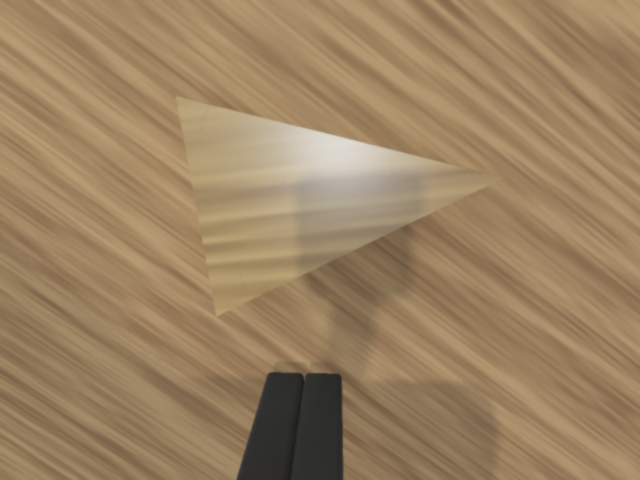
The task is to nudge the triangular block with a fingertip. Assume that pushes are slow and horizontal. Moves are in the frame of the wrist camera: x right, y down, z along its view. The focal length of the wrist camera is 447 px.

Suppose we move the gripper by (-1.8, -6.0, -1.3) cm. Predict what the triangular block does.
It slides, and turns clockwise by about 40° (seen from above).
